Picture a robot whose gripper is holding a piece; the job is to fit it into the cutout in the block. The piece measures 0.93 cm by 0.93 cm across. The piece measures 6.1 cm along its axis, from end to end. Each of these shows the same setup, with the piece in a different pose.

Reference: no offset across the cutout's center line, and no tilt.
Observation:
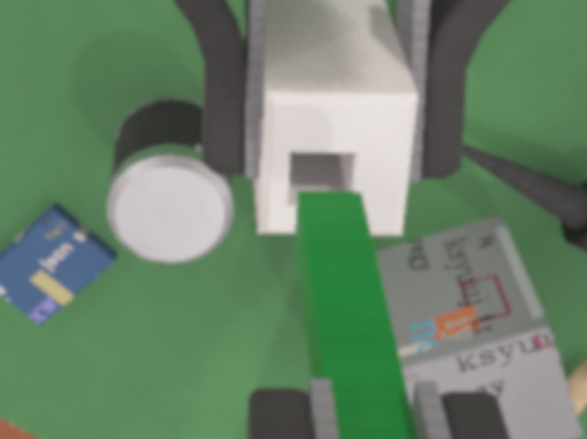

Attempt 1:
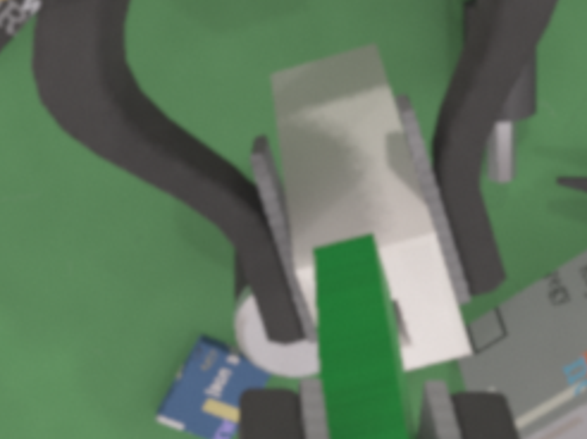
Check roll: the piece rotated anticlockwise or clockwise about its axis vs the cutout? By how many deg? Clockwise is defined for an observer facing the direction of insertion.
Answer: clockwise, 1 deg
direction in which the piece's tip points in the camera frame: [0.08, -0.26, 0.96]

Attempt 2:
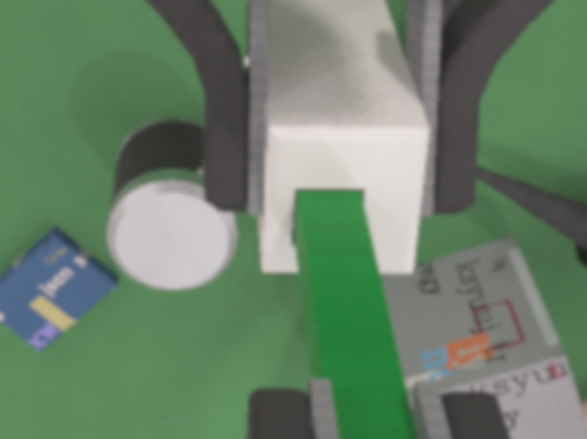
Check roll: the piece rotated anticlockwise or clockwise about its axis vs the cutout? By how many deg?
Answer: 0 deg
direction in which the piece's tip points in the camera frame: [0.01, -0.44, 0.90]

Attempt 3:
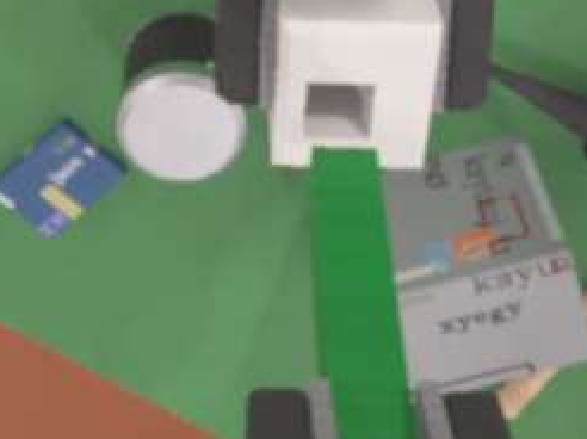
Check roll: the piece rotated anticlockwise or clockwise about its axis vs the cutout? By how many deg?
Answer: 0 deg
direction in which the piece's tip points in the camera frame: [0.04, -0.60, 0.80]

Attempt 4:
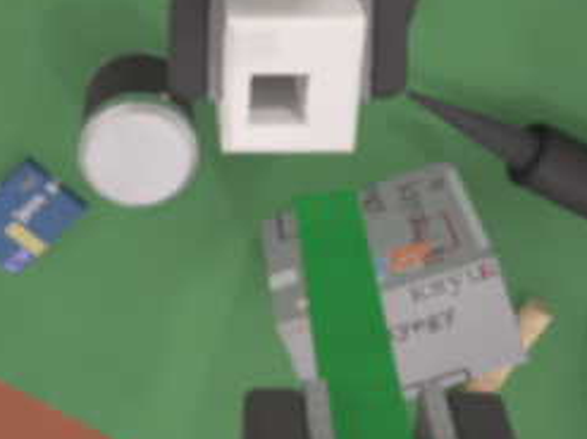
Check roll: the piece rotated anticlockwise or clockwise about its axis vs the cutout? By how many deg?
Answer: anticlockwise, 9 deg
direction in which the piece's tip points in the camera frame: [0.01, -0.44, 0.90]

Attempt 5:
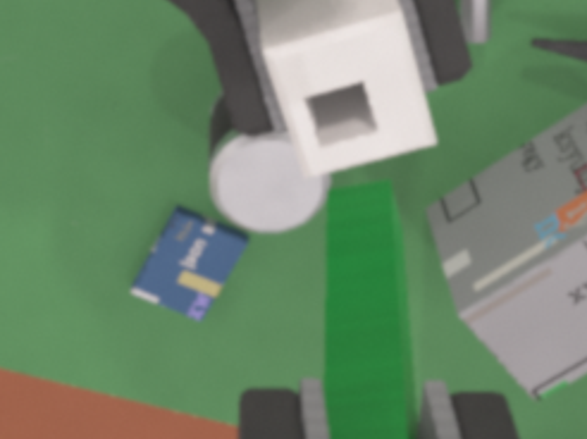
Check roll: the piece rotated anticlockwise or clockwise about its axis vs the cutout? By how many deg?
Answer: clockwise, 2 deg
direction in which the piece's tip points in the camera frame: [0.11, -0.47, 0.88]

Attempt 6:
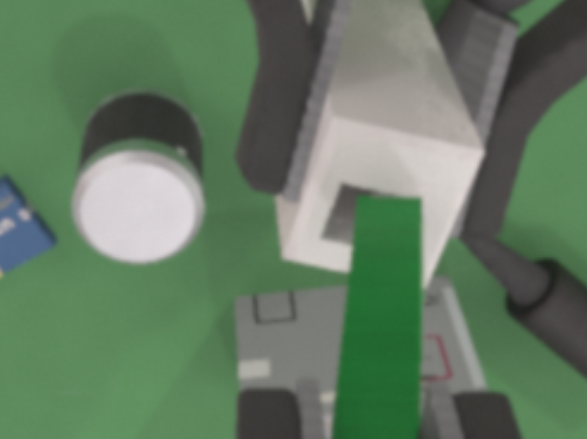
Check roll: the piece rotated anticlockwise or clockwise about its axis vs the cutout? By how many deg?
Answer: anticlockwise, 21 deg
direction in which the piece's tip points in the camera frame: [0.19, -0.42, 0.89]
